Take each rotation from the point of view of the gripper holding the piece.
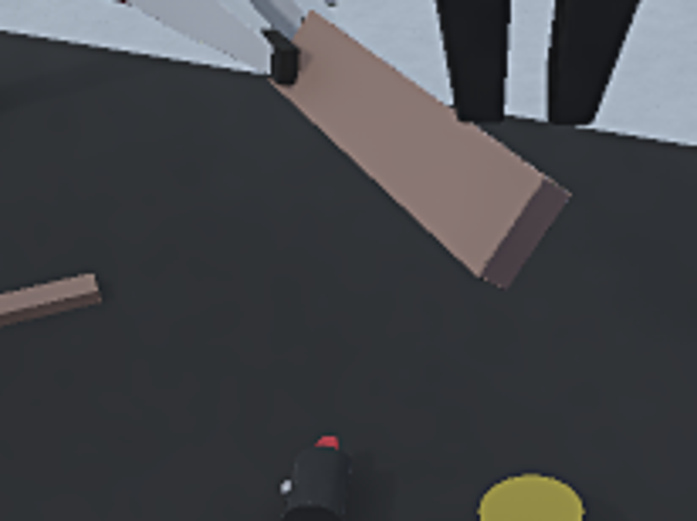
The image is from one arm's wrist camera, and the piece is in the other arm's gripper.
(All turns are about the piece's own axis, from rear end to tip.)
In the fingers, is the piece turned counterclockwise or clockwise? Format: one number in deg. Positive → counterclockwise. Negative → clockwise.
28
